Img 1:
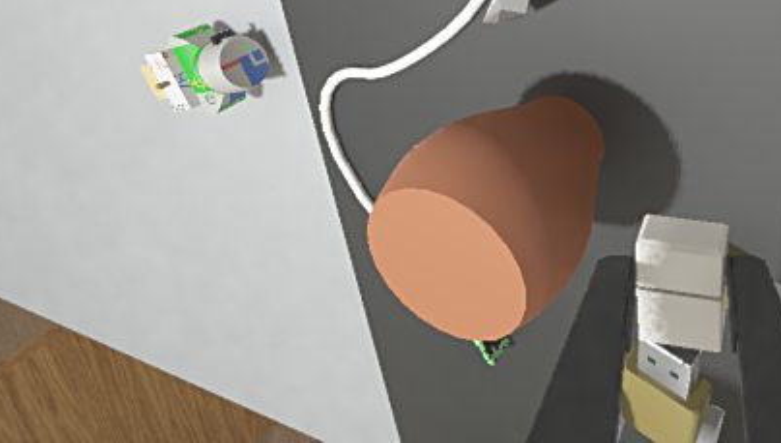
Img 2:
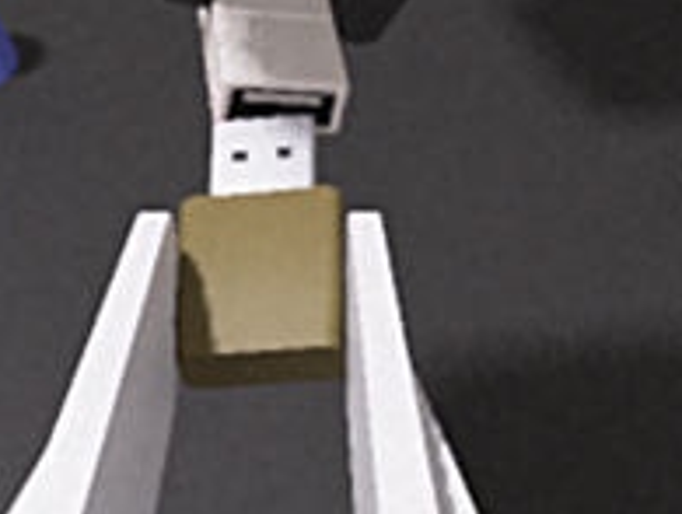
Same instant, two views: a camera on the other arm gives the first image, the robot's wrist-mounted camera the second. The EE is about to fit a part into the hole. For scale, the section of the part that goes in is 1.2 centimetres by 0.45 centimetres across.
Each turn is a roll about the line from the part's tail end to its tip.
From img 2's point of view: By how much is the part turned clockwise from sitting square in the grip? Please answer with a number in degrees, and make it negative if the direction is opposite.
-8
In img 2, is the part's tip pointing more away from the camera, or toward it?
away
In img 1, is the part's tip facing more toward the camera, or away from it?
toward
